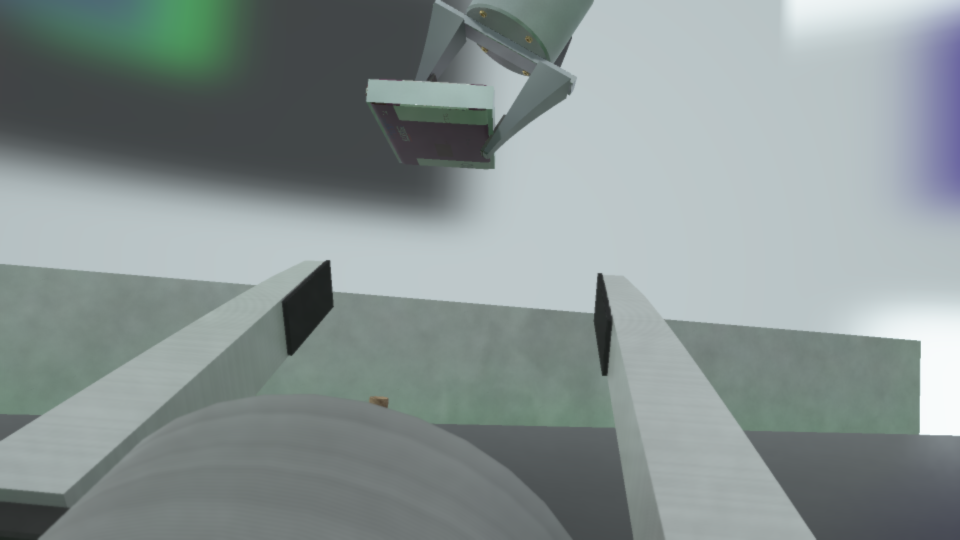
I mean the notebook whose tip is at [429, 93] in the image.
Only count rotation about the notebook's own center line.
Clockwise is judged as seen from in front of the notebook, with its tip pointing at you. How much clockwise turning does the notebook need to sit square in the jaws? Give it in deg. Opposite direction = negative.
28
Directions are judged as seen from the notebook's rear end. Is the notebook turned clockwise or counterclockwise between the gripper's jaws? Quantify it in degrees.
clockwise, 28°
